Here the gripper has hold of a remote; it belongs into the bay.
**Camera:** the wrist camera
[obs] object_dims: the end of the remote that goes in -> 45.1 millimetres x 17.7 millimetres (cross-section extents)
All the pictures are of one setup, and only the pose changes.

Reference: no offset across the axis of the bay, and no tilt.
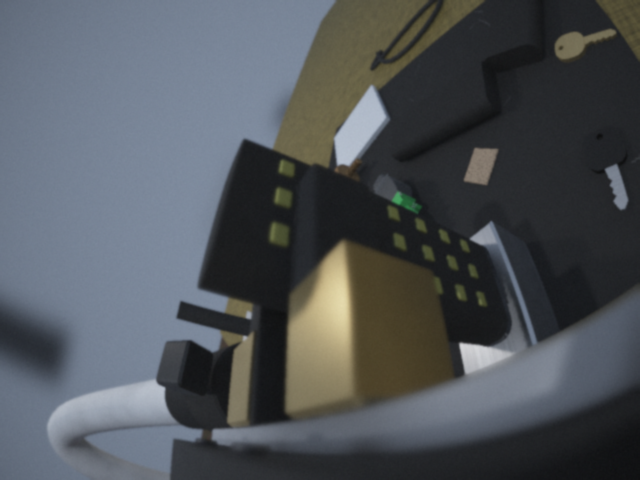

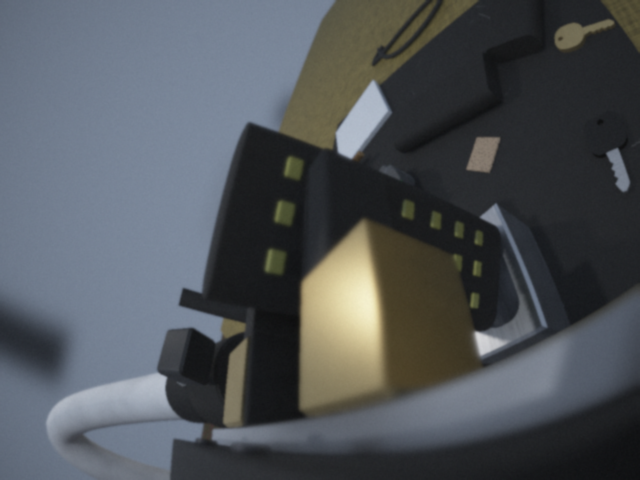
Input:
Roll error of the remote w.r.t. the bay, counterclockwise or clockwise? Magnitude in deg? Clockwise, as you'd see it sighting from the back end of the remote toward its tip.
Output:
Clockwise, 28 degrees
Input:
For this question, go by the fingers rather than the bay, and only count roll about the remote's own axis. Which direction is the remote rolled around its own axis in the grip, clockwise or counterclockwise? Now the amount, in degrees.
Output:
Clockwise, 28 degrees

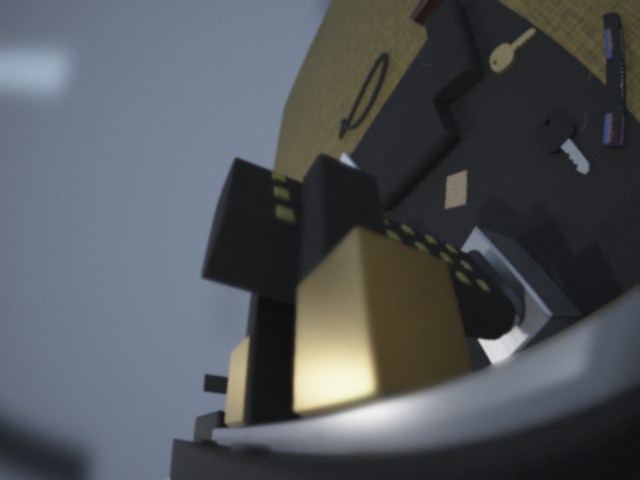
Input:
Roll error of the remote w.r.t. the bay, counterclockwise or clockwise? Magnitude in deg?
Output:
Counterclockwise, 3 degrees
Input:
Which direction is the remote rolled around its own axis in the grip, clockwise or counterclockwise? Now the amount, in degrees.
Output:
Counterclockwise, 21 degrees

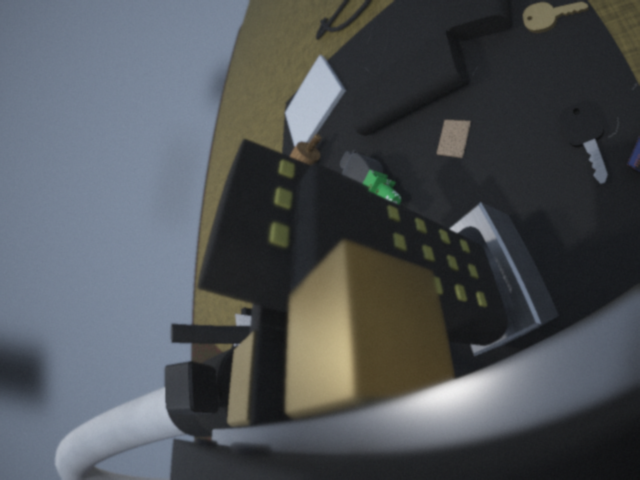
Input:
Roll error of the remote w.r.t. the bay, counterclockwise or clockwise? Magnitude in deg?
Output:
0 degrees
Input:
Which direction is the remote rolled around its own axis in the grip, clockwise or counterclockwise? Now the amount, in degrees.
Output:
0 degrees

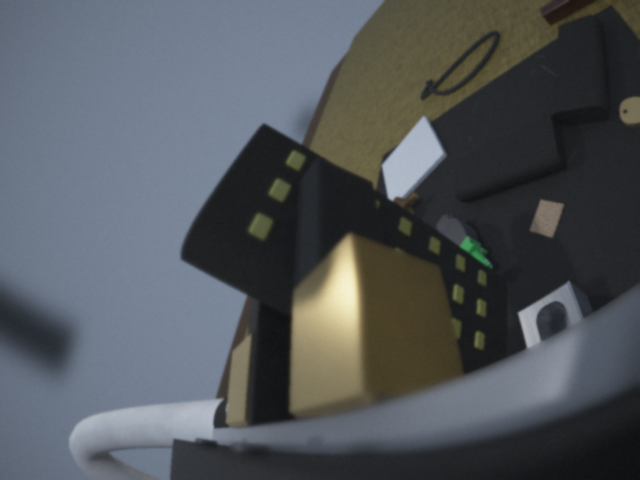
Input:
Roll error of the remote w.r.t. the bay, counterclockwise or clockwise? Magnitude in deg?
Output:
Clockwise, 11 degrees
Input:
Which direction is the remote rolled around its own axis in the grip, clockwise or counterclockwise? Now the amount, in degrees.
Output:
Clockwise, 11 degrees
